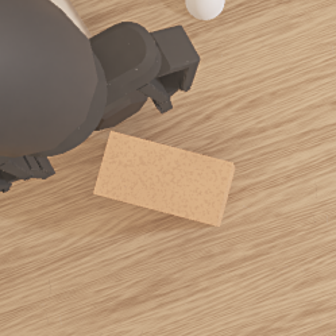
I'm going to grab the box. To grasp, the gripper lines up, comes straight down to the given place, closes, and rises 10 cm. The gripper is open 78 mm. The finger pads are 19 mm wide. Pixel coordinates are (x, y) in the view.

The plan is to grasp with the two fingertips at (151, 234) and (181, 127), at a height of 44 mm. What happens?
It's held firmly, and lifts cleanly.
